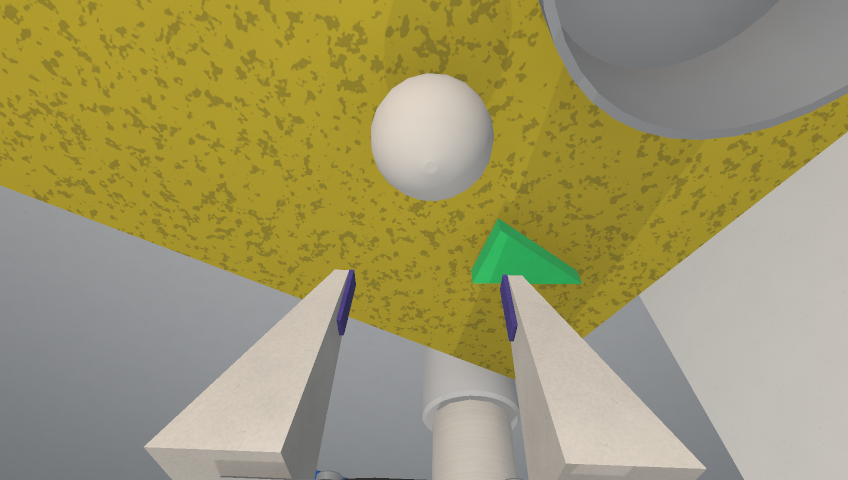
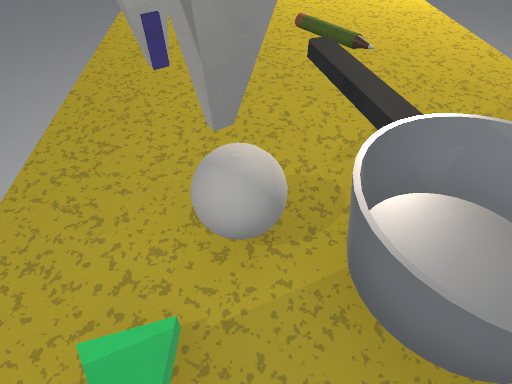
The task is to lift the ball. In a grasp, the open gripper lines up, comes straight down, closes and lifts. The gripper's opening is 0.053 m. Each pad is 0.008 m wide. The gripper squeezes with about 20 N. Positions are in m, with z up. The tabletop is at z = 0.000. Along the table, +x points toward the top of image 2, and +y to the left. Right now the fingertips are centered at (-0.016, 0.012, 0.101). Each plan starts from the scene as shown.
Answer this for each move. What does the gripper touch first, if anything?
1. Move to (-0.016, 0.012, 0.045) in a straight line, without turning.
Nothing
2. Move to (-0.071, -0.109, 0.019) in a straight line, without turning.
The pan
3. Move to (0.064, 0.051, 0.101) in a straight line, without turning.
Nothing
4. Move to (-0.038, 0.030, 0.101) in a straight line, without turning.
Nothing
